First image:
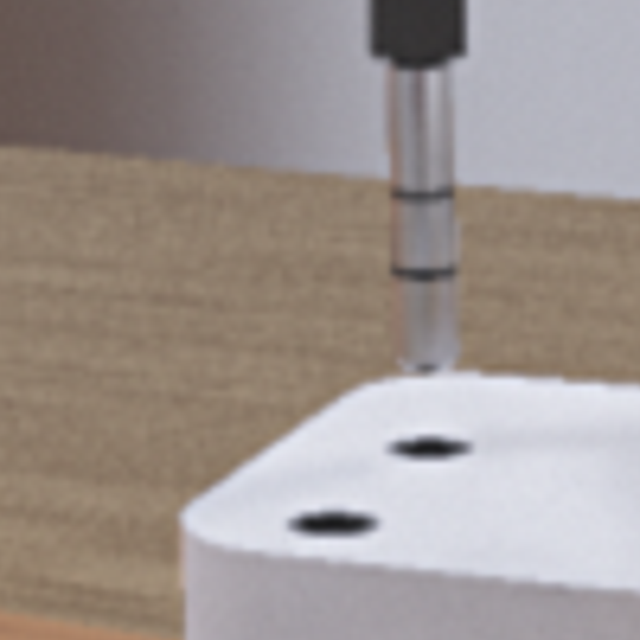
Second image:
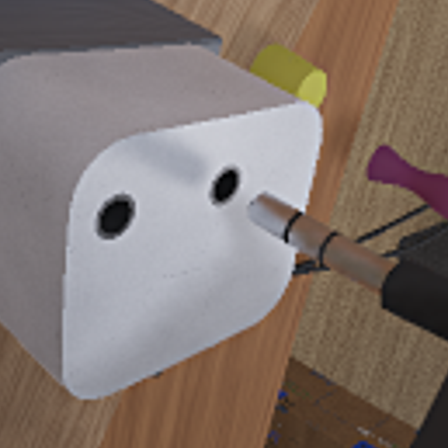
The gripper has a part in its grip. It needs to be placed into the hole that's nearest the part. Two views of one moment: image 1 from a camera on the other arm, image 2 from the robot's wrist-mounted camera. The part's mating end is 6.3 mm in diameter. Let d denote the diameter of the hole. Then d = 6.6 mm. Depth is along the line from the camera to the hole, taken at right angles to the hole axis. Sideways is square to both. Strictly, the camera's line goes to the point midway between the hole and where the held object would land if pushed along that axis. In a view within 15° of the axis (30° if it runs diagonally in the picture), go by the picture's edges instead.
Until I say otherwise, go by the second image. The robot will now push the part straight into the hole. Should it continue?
Yes. It's lined up and straight, so guide it straight in.
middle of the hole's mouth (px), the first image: (429, 448)
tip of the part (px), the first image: (427, 367)
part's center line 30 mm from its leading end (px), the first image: (418, 55)
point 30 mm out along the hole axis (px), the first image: (421, 135)
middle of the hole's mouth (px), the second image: (225, 185)
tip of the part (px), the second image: (256, 204)
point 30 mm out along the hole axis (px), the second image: (357, 263)
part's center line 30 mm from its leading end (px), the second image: (396, 283)
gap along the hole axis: 8 mm
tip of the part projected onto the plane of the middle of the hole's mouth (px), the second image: (225, 185)
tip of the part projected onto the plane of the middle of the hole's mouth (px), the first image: (429, 448)
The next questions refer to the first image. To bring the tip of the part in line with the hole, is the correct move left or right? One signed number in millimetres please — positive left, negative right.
0
